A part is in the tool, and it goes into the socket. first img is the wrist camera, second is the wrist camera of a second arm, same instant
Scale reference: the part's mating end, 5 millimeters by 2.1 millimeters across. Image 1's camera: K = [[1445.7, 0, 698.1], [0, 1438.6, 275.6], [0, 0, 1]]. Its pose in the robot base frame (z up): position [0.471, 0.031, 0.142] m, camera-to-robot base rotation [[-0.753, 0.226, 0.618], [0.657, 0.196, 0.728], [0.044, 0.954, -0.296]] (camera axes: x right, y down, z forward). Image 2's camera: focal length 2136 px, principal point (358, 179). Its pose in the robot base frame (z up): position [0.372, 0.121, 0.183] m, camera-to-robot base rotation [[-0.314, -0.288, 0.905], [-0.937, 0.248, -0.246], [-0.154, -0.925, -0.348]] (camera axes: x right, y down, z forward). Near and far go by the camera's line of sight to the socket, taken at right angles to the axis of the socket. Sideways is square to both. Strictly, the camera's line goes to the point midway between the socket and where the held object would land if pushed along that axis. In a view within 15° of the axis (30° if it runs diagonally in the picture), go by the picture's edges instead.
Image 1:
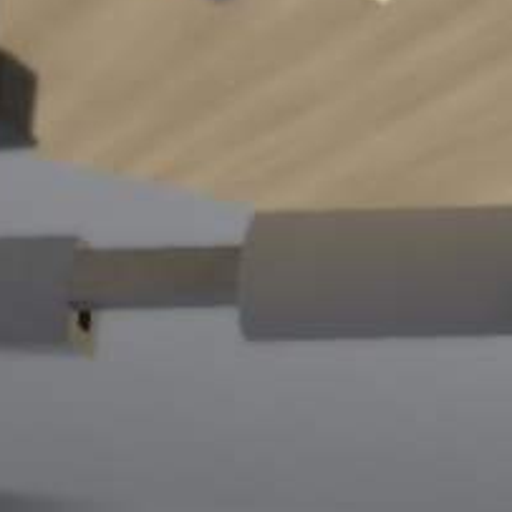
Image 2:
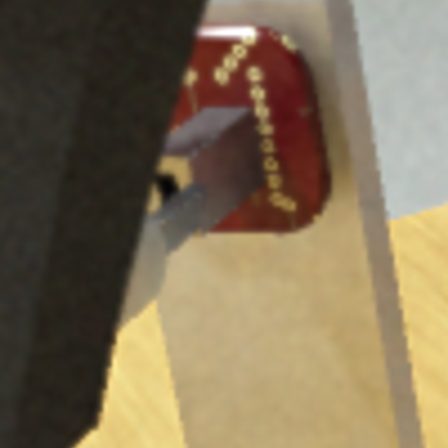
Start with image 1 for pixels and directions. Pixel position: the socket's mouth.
(86, 297)

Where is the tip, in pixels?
(74, 279)

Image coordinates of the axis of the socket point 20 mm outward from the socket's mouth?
(333, 290)

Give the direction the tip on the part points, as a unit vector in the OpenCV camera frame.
[-1.00, 0.02, -0.01]

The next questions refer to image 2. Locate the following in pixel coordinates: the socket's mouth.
(169, 197)

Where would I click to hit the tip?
(197, 203)

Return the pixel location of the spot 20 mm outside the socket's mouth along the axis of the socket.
(70, 276)

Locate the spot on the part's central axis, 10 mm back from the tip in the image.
(152, 240)

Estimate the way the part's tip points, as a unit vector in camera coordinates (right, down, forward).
[0.39, -0.36, 0.85]

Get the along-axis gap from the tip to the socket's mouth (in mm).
0.3

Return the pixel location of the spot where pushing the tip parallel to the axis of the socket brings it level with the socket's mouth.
(198, 202)

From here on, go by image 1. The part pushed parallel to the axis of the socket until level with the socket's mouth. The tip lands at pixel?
(71, 279)

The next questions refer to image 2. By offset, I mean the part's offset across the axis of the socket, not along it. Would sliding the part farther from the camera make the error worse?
No

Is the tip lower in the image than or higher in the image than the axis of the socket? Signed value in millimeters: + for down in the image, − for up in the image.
2.3

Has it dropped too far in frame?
Yes

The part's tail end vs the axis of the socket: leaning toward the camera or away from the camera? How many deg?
2° toward

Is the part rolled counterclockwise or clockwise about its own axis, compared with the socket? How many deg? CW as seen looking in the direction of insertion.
18° clockwise

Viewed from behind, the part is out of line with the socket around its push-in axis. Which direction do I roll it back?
Counterclockwise

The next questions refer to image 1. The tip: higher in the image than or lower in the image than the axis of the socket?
Higher

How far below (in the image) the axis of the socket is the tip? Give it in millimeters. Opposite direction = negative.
-1.5
